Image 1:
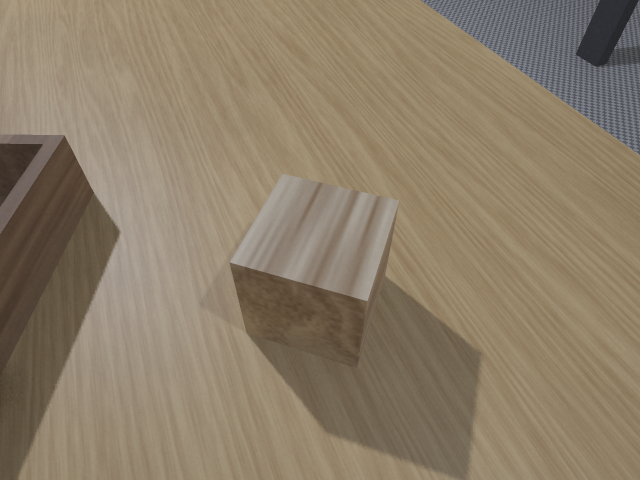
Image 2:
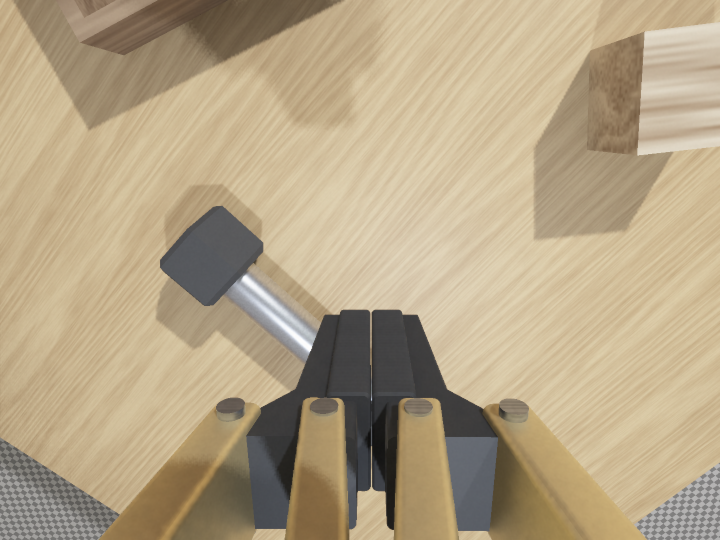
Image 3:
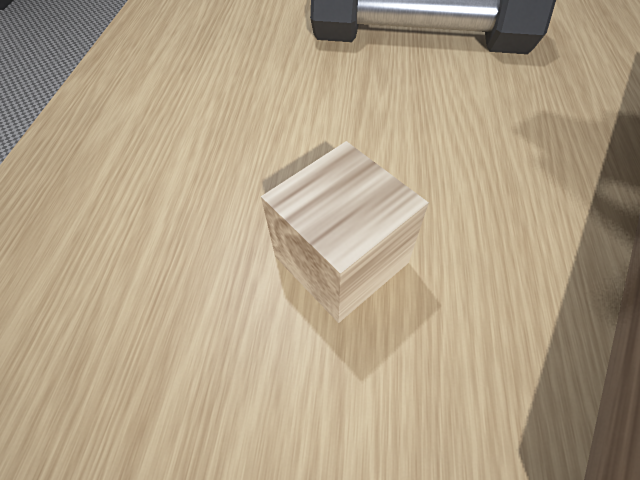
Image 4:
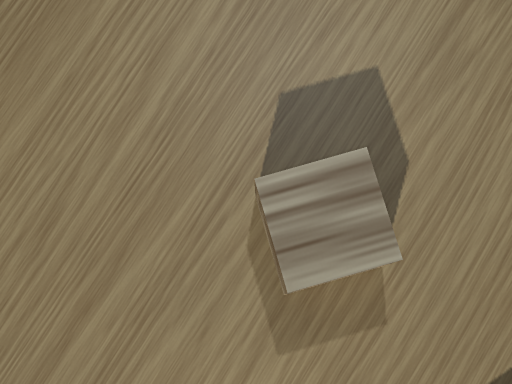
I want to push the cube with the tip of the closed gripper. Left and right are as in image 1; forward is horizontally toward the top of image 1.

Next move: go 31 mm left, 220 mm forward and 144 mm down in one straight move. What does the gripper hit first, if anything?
The cube
